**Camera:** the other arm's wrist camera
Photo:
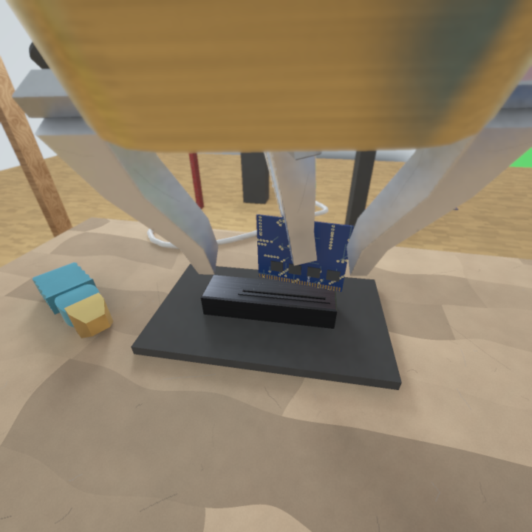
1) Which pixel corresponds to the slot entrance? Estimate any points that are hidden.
(283, 294)
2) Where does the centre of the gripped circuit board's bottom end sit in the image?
(298, 283)
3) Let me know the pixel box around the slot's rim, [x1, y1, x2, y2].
[243, 289, 324, 299]
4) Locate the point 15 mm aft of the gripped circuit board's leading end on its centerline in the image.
(299, 268)
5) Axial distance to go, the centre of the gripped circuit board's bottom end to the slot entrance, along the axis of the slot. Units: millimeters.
11.2 mm
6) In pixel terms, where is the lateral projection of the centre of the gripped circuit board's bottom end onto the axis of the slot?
(284, 283)
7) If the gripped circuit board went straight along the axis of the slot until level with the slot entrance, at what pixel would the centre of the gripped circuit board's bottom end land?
(298, 295)
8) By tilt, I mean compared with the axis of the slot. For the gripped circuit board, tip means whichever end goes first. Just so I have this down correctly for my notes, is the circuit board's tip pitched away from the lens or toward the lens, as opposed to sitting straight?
Away
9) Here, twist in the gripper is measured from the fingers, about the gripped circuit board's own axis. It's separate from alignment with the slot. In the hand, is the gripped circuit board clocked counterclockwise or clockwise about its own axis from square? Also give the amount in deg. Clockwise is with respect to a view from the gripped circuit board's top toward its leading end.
Clockwise, 24°
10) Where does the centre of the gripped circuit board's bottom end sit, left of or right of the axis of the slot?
Right
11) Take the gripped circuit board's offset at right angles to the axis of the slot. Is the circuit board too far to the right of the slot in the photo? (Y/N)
Y
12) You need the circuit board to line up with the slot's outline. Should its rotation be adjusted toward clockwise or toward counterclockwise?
It should be adjusted toward counterclockwise.
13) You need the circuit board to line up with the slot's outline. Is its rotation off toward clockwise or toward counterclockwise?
It's off toward clockwise.
